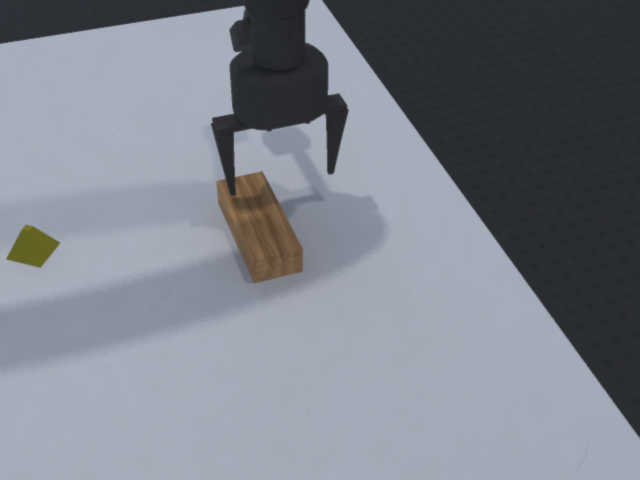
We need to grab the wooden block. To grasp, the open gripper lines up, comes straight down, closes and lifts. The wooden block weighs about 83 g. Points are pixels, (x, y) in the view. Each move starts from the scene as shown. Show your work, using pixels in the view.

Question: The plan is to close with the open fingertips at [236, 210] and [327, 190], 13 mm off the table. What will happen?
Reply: Way in: a finger hits the wooden block at [236, 200].
Answer: A finger hits the wooden block on the way in.

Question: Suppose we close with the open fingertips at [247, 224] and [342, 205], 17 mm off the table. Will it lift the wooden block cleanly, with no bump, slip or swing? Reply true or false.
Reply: Way in: a finger hits the wooden block at [248, 218].
Answer: false

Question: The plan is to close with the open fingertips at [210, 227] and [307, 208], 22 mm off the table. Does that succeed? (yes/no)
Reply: Way in: clear.
The fingers overlap it by 5 mm from their tips.
Width at the pads: 44 mm
Once gripped, the pads press on it head-on.
Weight: about 83 g
Center of mass: [258, 224], 2 mm horizontally from the middle of where it's gripped
The pads can hold that.
Answer: yes

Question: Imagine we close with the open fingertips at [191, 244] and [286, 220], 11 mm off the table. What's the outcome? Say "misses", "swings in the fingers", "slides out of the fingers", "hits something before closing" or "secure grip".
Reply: Way in: clear.
The fingers overlap it by 16 mm from their tips.
Width at the pads: 44 mm
Once gripped, the pads press on it head-on.
Weight: about 83 g
Center of mass: [258, 224], 1 mm horizontally from the middle of where it's gripped
The pads can hold that.
Answer: secure grip

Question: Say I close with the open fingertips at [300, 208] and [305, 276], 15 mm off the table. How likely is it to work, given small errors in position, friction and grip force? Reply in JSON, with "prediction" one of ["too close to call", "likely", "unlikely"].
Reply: Way in: clear.
The fingers overlap it by 11 mm from their tips.
They meet a corner or a slope.
That's too steep for friction to hold.
Answer: {"prediction": "unlikely"}

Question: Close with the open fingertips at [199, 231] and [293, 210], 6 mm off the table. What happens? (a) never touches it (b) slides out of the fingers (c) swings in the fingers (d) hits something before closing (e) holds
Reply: Way in: clear.
The fingers overlap it by 20 mm from their tips.
Width at the pads: 45 mm
Once gripped, the pads press on it head-on.
Weight: about 83 g
Center of mass: [258, 224], 17 mm horizontally from the middle of where it's gripped
The pads can hold that.
Answer: e
